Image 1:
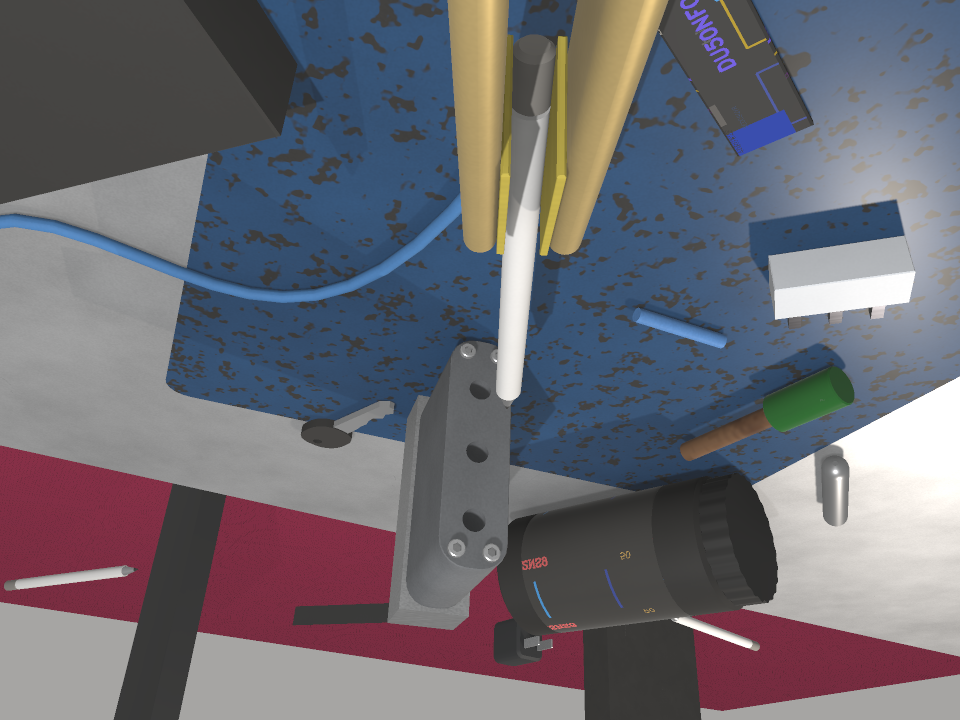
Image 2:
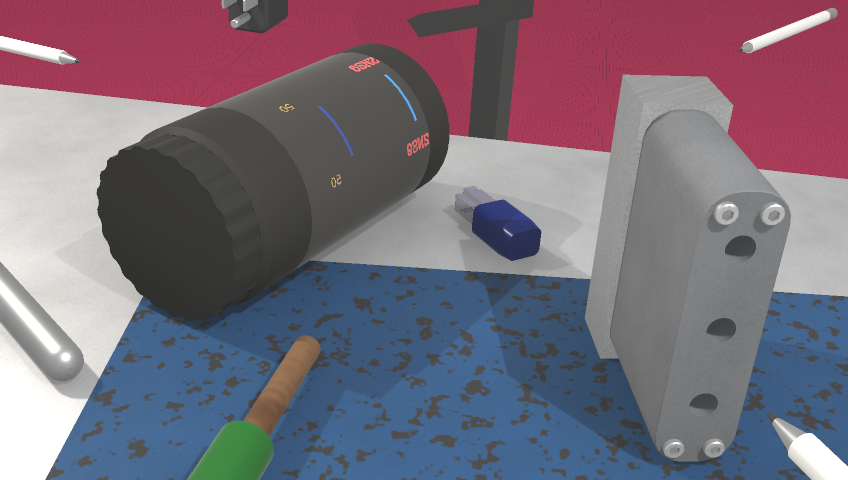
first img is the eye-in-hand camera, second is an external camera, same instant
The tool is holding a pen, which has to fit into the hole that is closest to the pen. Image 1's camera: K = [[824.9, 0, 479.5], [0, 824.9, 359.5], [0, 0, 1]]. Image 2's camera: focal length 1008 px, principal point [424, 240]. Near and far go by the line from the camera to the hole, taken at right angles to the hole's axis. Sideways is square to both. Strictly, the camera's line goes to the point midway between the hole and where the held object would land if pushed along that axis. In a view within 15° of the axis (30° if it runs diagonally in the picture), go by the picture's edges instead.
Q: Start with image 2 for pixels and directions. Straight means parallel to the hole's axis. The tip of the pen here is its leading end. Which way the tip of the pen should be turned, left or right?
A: It should be turned to the right.
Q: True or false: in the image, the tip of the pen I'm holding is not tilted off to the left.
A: False
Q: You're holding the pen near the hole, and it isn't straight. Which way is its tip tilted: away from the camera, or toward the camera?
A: toward
